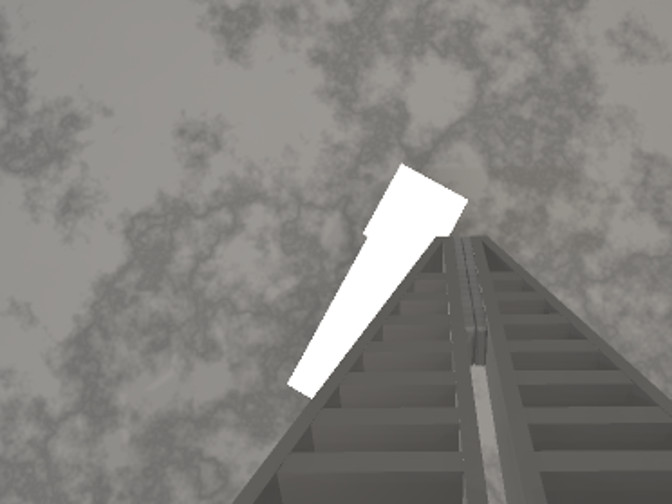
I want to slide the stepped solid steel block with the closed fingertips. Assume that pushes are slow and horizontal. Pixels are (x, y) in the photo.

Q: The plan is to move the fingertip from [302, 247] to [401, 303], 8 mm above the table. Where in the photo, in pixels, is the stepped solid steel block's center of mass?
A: [397, 247]

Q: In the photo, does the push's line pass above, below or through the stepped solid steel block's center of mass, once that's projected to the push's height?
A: Below it

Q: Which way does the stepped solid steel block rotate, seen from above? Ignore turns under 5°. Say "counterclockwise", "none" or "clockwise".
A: counterclockwise
